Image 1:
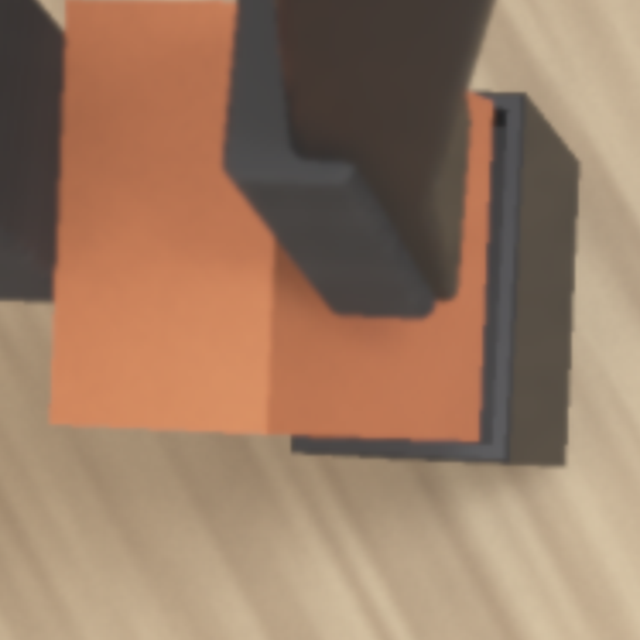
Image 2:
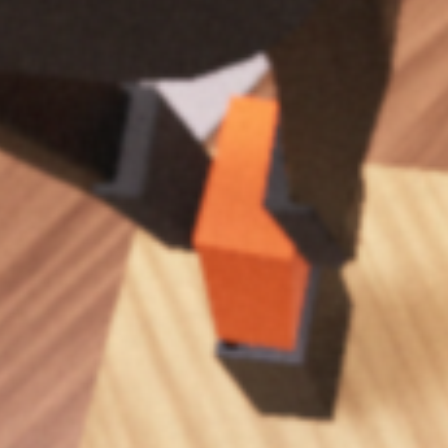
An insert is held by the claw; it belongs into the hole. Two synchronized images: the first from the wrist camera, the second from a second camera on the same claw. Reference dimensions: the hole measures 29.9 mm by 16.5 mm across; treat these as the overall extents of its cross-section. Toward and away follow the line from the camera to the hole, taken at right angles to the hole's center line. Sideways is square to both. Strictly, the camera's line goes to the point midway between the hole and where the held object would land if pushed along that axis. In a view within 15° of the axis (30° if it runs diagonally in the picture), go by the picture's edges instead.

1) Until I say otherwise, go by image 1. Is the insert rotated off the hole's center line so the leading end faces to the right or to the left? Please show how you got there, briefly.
Leading end at [398, 269]
30 mm back along its center line: [259, 236]
If it were straight, that would be at [326, 233]
The difference has a component of 68.3 px to the left
At about 13.36 px/mm, that's 68.3 / 13.36 = 5.1 mm
Its rear end leans asin(5.1 / 30) = 10° that way, so its leading end points to the right
Answer: right

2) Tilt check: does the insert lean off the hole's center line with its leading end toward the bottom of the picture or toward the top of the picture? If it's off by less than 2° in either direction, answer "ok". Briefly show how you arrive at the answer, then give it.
Leading end at [398, 269]
30 mm back along its center line: [259, 236]
If it were straight, that would be at [326, 233]
The difference has a component of 2.9 px toward the bottom of the picture
At about 13.38 px/mm, that's 2.9 / 13.38 = 0.2 mm
Its rear end leans asin(0.2 / 30) = 0° that way
Answer: ok
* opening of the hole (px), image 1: [407, 273]
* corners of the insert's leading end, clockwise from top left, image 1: [318, 98], [492, 102], [478, 441], [305, 433]
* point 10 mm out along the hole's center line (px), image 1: [386, 262]
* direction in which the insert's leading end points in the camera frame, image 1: [0.17, -0.01, 0.98]
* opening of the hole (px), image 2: [271, 289]
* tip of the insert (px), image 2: [267, 280]
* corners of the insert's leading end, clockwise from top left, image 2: [244, 214], [316, 227], [292, 350], [216, 337]
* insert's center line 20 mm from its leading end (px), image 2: [264, 240]
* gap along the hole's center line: 4.4 mm
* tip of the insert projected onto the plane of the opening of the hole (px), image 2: [272, 289]
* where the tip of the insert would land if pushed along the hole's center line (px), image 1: [407, 273]
